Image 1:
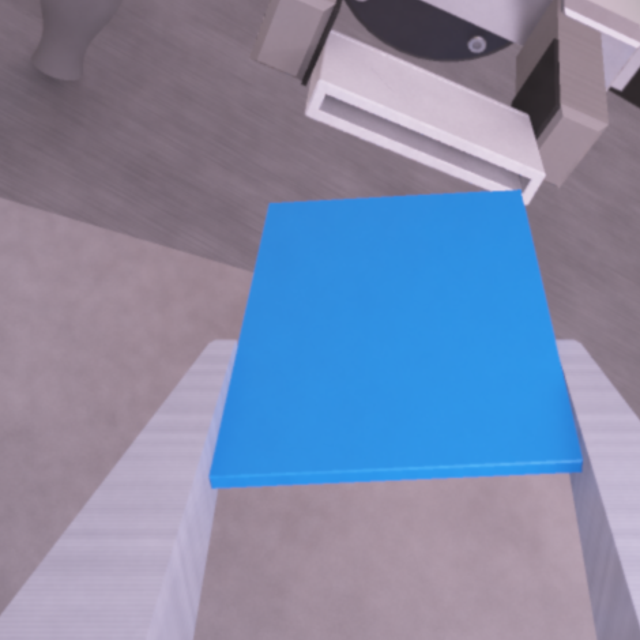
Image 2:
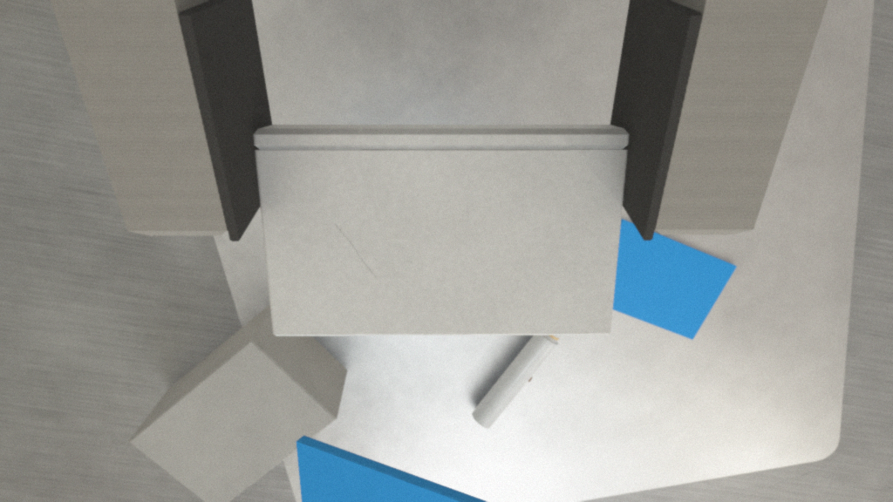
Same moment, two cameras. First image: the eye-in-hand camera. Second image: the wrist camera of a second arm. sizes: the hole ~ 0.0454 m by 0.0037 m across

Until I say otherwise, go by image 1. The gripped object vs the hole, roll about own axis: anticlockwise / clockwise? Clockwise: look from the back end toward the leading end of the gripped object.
anticlockwise

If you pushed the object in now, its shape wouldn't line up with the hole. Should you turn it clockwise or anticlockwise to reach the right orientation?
Turn it clockwise.

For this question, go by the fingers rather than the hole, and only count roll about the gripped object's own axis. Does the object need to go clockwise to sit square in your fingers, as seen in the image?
Yes

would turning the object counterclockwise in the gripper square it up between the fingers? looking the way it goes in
no

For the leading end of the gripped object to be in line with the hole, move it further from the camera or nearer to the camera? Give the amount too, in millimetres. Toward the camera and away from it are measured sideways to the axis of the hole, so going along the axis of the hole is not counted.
further, 3.1 mm

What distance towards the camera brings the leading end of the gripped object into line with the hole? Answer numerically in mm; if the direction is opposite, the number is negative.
-3.1

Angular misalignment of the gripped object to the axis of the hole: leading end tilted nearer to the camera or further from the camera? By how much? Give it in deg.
0°
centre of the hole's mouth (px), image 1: x=427, y=145
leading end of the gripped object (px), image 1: x=394, y=201
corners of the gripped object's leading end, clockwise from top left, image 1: x=269, y=202, x=520, y=188, x=520, y=199, x=271, y=213
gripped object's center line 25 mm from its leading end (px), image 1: x=394, y=281
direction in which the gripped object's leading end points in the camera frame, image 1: [0.00, -0.58, 0.82]
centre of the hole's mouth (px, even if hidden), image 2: x=442, y=324
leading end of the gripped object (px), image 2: x=400, y=473
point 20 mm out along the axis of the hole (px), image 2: x=442, y=436
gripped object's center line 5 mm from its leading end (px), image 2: x=401, y=498
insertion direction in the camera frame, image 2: [0.00, -0.96, -0.29]
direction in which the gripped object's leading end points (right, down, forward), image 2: [0.00, -0.96, -0.29]
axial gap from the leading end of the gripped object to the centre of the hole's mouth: 27.4 mm
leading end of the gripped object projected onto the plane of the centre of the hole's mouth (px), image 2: x=396, y=324
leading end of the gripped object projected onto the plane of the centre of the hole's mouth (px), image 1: x=394, y=133
